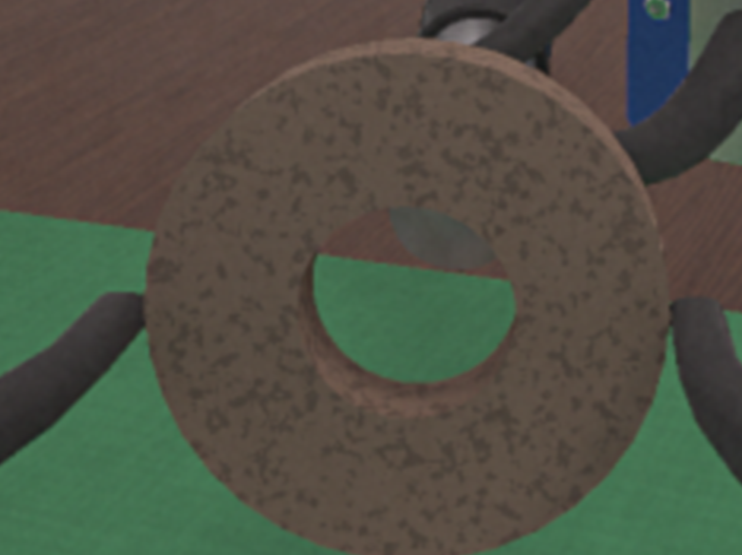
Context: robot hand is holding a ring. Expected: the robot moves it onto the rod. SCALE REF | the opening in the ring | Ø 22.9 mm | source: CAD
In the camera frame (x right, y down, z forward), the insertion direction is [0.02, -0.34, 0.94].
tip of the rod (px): (456, 208)
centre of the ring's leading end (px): (416, 283)
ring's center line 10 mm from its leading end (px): (406, 312)
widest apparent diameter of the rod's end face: 137 px
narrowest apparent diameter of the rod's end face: 123 px
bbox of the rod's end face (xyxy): [388, 146, 524, 269]
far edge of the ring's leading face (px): (371, 513)
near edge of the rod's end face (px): (468, 147)
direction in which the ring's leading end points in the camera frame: [0.02, -0.15, 0.99]
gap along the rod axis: 8 mm
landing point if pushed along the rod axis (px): (423, 249)

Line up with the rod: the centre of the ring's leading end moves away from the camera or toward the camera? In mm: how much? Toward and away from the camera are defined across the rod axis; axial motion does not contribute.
toward, 6 mm

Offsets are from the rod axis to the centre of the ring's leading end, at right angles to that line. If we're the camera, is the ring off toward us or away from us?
away from us

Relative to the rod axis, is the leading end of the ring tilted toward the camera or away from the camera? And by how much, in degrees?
away, 11.0°

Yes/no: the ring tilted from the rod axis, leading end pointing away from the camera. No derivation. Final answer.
yes

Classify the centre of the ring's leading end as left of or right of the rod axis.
left

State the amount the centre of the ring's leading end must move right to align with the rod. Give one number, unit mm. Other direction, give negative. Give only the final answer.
3

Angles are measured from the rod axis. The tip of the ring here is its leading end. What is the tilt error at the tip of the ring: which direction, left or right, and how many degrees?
Right, 2.2°

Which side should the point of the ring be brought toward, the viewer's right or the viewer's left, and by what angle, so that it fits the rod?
The viewer's left, 2.2°
